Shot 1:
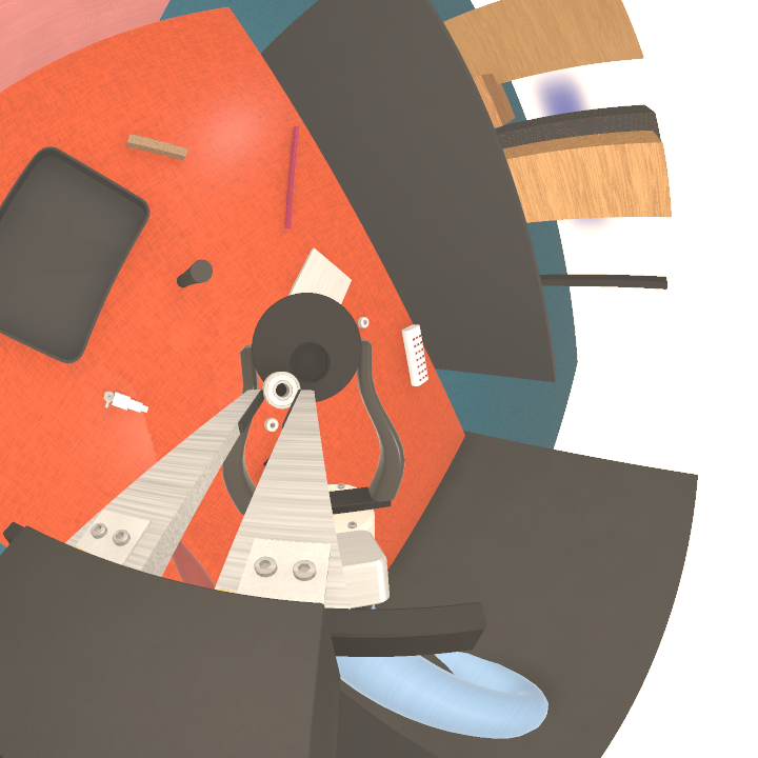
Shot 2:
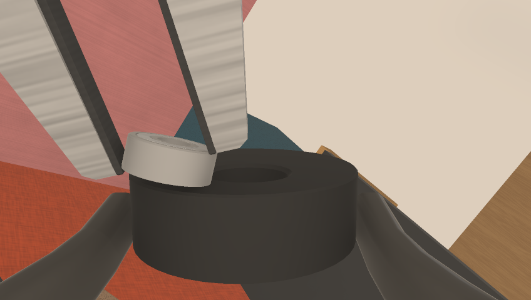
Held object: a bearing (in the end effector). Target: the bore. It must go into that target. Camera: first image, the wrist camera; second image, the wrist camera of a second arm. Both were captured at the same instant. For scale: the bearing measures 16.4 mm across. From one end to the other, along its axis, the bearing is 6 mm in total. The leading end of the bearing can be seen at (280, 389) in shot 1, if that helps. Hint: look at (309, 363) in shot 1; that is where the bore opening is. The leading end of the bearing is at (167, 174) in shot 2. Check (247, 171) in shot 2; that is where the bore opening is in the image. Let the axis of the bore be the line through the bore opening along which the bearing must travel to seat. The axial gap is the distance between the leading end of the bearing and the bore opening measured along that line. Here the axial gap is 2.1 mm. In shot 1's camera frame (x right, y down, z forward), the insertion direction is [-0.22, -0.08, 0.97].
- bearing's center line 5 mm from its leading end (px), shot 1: (282, 390)
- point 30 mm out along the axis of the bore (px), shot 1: (313, 367)
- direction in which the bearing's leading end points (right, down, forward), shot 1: [-0.44, 0.01, 0.90]
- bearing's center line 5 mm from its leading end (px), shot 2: (172, 148)
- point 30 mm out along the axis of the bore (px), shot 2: (246, 27)
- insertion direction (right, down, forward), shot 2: [0.00, 0.99, 0.16]
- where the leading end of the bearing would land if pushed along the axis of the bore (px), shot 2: (167, 184)
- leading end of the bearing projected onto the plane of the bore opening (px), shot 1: (280, 389)

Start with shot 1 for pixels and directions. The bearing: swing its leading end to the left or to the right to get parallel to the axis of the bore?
right

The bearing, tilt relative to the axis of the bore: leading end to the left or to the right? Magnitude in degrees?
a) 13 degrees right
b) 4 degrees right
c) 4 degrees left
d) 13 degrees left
d

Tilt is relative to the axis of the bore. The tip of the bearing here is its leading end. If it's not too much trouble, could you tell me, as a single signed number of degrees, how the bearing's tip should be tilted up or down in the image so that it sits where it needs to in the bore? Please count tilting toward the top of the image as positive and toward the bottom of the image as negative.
+4°

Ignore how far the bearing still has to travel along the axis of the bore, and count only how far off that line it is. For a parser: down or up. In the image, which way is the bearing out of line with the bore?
down

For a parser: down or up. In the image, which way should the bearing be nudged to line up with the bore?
up
